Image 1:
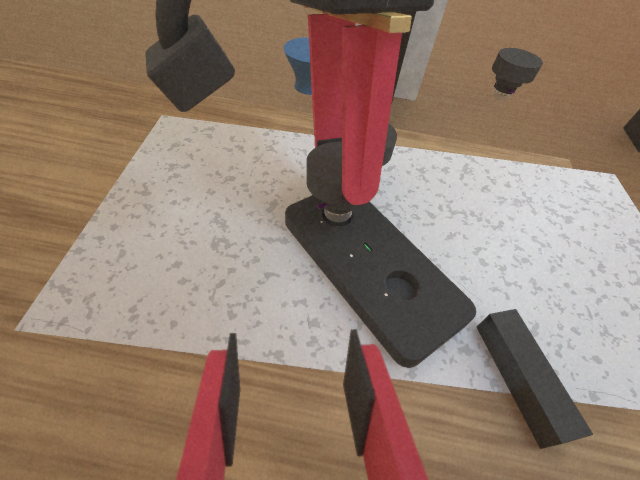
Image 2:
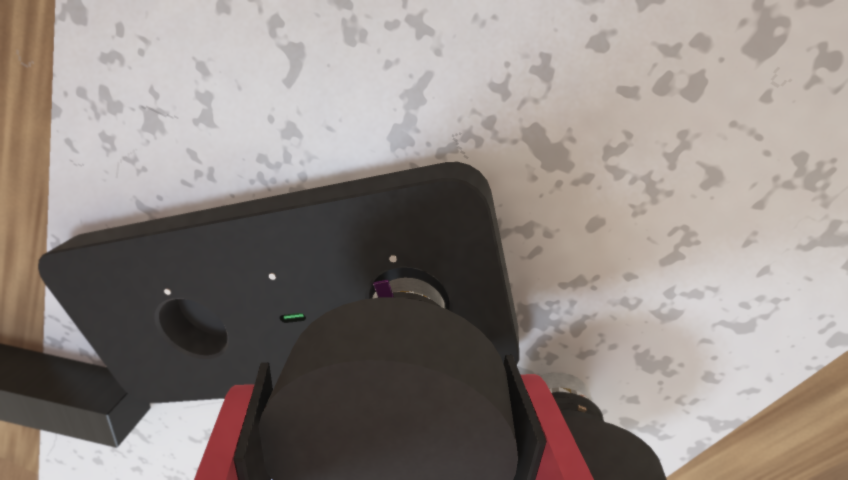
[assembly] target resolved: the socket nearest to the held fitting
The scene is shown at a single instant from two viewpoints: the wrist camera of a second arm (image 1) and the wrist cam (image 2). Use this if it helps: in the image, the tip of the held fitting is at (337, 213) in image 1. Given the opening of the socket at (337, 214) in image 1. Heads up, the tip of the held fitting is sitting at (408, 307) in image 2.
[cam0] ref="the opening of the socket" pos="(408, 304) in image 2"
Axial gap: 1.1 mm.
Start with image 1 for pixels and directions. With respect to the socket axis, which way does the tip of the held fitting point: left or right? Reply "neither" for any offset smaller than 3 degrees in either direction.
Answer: right

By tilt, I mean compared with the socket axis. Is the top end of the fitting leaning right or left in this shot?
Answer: Left.

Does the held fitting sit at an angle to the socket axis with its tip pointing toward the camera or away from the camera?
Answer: toward

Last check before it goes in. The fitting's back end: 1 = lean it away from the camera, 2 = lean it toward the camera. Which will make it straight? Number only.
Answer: 2

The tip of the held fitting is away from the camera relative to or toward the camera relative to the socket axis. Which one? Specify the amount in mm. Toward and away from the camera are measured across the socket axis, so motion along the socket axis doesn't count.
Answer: away, 0.3 mm
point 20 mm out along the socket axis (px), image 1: (340, 196)
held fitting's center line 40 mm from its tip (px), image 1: (341, 171)
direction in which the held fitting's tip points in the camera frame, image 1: [-0.03, 0.68, 0.73]
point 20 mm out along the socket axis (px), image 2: (393, 352)
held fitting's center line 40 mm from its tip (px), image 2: (391, 421)
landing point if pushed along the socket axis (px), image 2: (408, 305)
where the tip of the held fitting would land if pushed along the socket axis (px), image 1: (337, 214)
